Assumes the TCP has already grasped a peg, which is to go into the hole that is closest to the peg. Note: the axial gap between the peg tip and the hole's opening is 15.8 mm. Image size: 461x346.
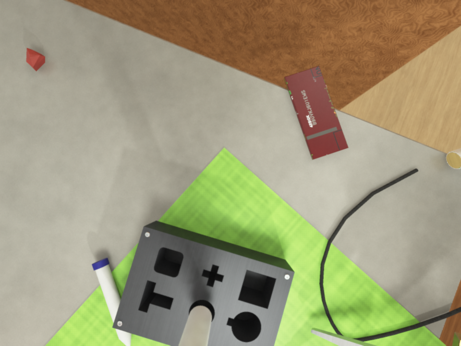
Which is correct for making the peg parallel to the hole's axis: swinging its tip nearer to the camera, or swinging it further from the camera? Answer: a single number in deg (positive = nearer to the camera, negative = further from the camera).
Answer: 0
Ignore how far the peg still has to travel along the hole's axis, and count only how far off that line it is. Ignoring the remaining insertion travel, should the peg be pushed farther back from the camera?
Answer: Yes.
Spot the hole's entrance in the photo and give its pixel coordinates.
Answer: [201, 313]
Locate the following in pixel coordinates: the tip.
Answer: [200, 317]
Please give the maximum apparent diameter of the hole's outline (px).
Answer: 27 px
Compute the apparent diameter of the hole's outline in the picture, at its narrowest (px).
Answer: 26 px
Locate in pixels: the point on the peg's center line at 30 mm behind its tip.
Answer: [194, 339]
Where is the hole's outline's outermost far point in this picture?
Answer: [198, 326]
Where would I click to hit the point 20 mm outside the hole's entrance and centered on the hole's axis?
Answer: [198, 325]
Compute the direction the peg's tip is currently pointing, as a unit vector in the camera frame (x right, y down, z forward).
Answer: [0.01, 0.06, 1.00]
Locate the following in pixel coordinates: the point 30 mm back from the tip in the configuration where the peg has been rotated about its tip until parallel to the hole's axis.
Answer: [195, 340]
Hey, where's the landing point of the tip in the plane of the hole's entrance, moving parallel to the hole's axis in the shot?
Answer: [202, 308]
